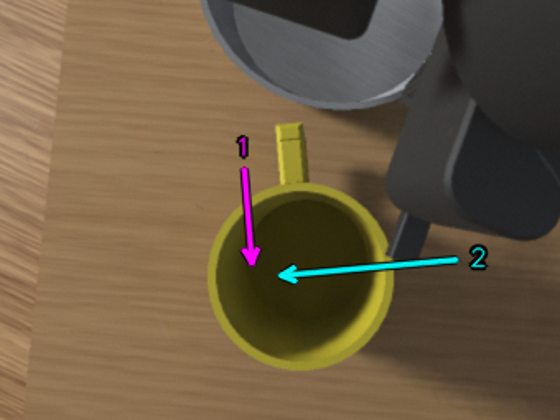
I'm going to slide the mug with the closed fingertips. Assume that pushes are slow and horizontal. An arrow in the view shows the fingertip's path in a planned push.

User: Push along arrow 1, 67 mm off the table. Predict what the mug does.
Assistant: It slides, and turns counterclockwise by about 35° (seen from above).
